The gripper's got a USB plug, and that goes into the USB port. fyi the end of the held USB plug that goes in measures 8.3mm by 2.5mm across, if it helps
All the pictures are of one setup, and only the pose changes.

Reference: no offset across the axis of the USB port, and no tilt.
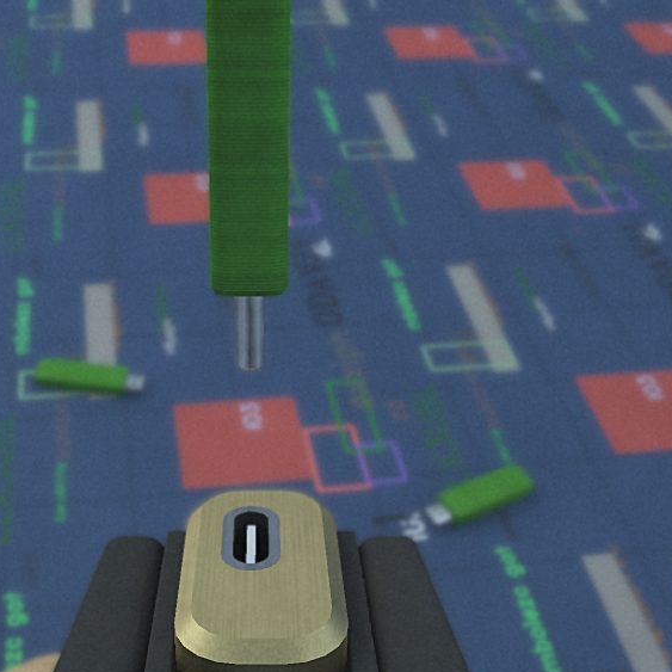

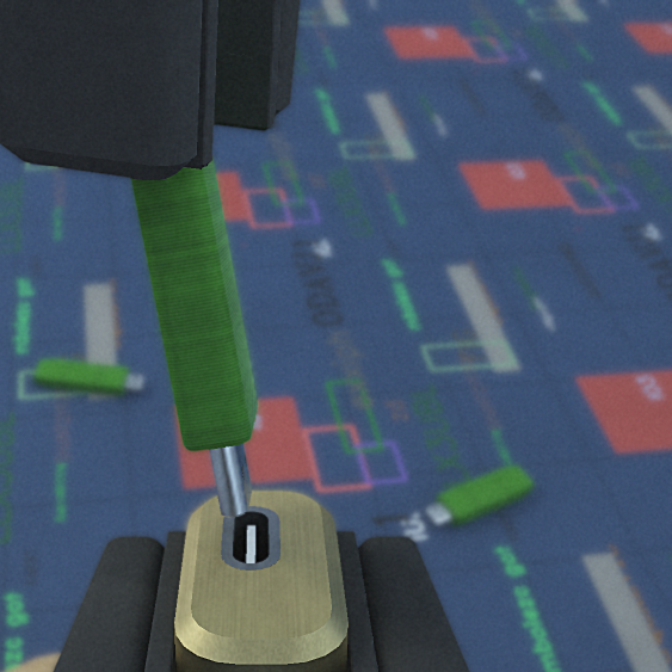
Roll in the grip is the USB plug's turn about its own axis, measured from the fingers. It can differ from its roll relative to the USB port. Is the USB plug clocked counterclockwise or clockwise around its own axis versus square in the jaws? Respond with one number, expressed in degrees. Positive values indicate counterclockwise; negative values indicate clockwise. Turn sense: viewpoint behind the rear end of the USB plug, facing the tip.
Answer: +18

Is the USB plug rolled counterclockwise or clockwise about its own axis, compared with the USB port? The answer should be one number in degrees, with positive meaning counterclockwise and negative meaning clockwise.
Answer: -2

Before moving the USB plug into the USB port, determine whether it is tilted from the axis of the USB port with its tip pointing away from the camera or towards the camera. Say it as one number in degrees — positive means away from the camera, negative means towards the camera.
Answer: -11

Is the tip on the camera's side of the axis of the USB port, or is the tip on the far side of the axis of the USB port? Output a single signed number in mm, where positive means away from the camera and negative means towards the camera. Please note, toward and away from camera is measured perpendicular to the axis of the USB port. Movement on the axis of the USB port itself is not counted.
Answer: +1.7

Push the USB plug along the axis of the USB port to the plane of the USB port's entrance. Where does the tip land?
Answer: (237,527)

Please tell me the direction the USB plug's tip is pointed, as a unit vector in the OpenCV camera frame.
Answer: [0.17, 0.97, 0.16]

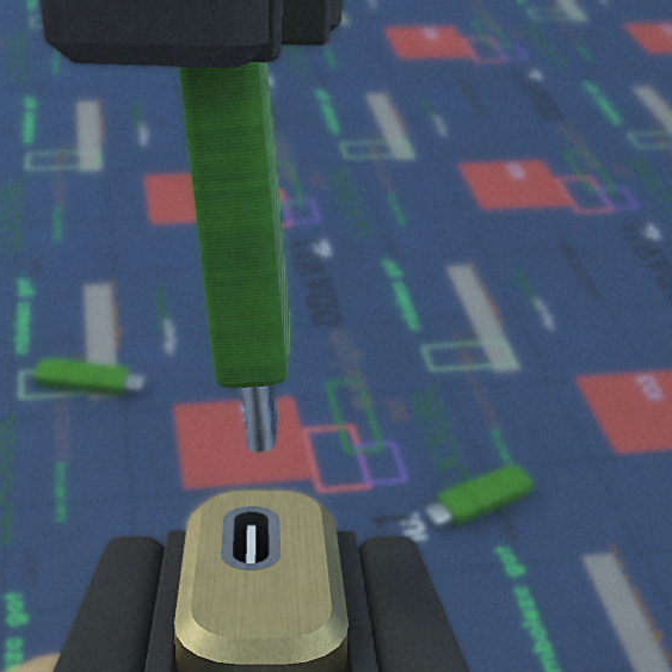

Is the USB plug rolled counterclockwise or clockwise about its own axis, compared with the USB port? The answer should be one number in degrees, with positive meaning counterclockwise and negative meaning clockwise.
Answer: -3

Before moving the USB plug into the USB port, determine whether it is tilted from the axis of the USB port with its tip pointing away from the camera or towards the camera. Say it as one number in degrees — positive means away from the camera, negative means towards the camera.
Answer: -2

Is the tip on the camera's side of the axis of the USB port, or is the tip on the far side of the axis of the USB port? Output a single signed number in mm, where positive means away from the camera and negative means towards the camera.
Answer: +2.3

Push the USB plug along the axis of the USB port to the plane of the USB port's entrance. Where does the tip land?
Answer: (263,523)

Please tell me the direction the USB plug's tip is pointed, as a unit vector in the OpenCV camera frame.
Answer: [0.09, 0.94, 0.32]

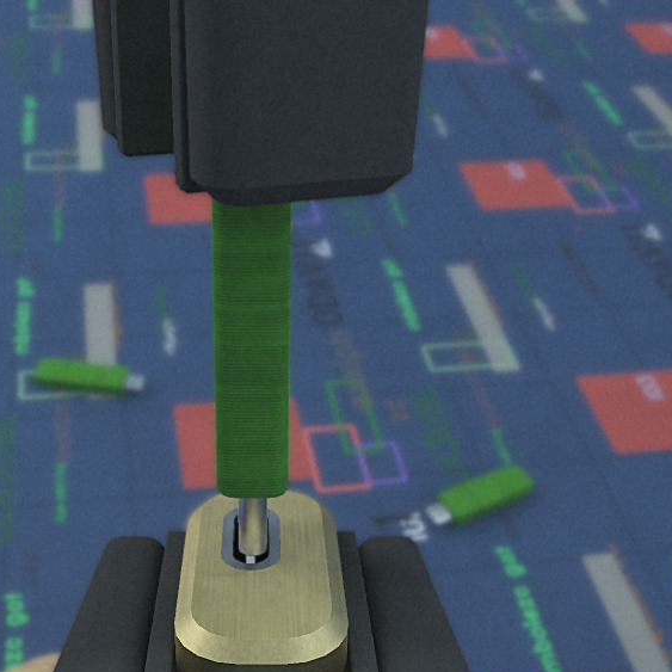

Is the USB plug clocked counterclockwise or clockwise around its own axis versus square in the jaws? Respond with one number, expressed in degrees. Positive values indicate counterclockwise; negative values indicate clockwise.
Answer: -22

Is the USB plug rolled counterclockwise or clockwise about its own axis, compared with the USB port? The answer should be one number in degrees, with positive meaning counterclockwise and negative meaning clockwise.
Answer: 0

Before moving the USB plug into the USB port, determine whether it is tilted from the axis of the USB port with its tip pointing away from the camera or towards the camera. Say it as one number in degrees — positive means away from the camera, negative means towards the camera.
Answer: 0

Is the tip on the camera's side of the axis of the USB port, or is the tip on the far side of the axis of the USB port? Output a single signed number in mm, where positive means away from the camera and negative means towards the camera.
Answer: 0.0

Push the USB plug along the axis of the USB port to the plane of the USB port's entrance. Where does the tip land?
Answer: (253,536)

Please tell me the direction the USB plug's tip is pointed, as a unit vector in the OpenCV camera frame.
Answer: [0.00, 0.94, 0.35]

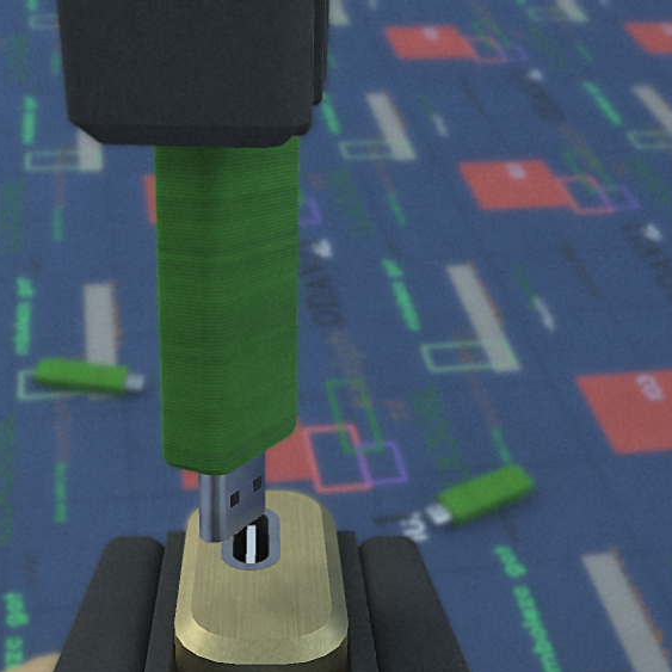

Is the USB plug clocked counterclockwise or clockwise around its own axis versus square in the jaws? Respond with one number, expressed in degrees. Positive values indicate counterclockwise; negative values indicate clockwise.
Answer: -24

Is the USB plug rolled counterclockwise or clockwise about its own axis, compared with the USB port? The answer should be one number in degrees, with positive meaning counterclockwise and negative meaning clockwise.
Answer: -30

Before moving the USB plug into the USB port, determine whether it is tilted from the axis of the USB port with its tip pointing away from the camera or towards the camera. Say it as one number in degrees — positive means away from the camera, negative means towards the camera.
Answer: -6

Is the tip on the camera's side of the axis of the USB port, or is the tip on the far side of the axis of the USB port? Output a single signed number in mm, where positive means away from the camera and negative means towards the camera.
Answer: -6.0

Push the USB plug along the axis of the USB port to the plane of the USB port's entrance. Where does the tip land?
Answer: (234,573)

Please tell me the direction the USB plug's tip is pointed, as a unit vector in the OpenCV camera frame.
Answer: [0.00, 0.97, 0.26]

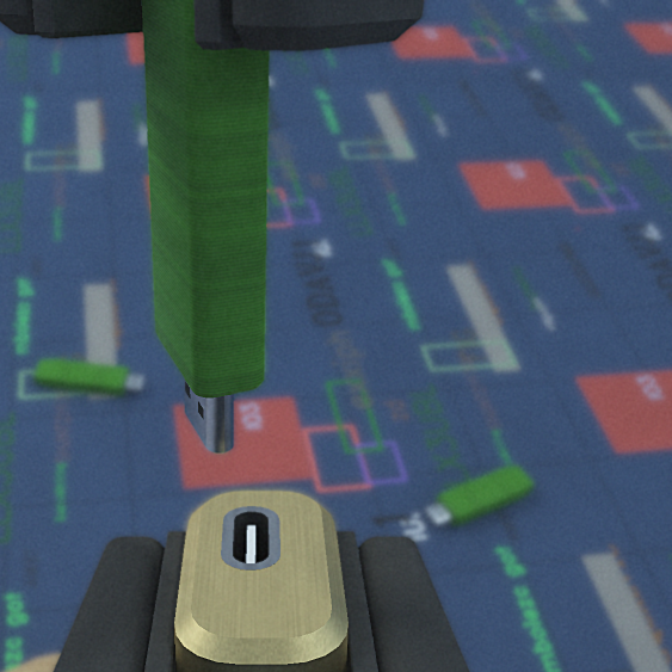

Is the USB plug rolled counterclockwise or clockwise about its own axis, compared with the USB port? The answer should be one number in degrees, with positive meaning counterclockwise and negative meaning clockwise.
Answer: +21

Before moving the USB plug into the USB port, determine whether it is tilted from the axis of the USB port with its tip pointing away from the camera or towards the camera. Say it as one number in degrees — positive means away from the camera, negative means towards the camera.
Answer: +7

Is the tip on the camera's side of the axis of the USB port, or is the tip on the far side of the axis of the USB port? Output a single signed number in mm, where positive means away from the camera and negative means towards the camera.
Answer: -0.3

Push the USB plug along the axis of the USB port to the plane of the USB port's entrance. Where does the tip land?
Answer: (210,539)

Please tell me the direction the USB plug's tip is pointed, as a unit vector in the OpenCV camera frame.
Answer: [-0.01, 0.89, 0.46]

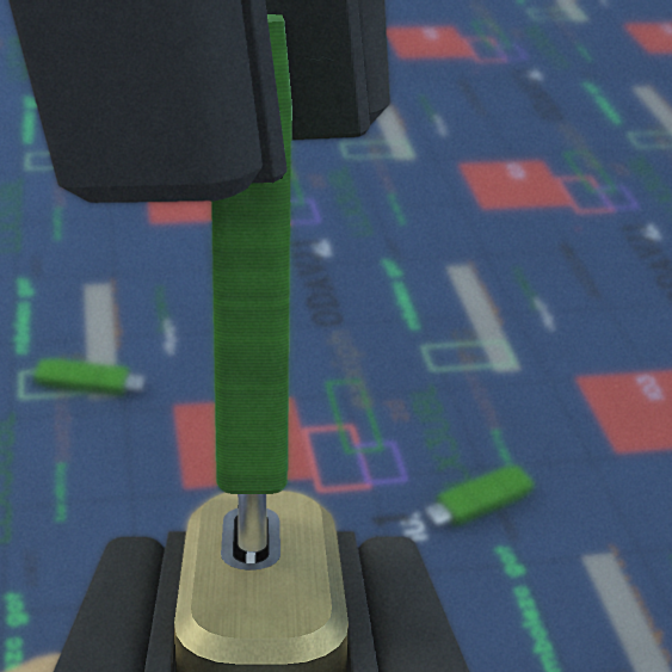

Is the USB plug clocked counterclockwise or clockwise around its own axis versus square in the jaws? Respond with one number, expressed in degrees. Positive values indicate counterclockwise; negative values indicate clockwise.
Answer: +28

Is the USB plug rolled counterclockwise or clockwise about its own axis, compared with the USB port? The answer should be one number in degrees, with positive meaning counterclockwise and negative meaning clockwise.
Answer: 0

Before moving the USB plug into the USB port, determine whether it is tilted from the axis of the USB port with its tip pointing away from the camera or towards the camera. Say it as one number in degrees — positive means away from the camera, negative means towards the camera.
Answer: 0

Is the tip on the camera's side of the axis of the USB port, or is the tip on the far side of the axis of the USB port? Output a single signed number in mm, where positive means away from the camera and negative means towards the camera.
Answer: +0.1

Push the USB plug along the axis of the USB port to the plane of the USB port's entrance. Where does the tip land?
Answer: (252,535)

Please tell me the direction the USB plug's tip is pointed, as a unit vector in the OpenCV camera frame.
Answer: [0.00, 0.94, 0.35]

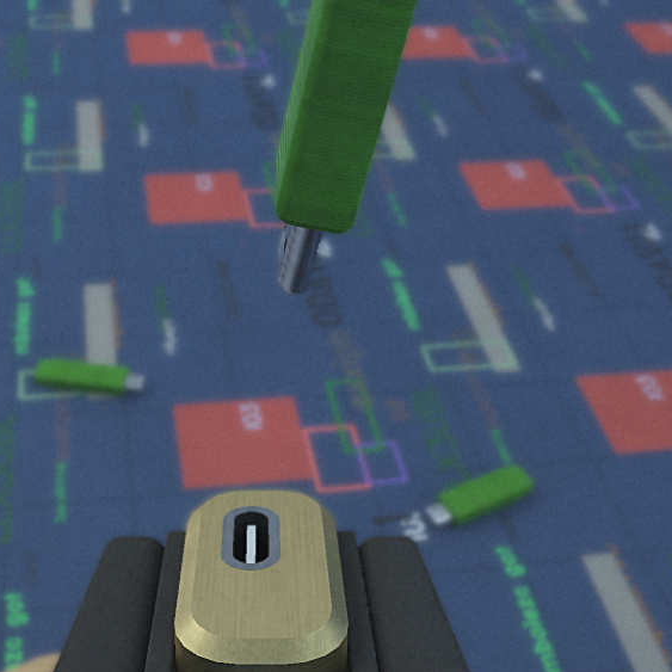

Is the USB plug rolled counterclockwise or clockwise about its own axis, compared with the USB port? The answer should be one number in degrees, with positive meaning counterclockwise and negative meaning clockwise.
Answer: 0

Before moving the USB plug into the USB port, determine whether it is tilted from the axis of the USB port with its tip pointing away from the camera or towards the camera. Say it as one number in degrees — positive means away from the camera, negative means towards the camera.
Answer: +12

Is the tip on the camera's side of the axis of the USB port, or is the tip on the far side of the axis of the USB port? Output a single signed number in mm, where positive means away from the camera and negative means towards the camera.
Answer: +0.5

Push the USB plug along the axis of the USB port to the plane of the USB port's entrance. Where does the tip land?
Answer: (289,533)

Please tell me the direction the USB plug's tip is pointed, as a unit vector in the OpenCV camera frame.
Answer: [-0.20, 0.82, 0.53]
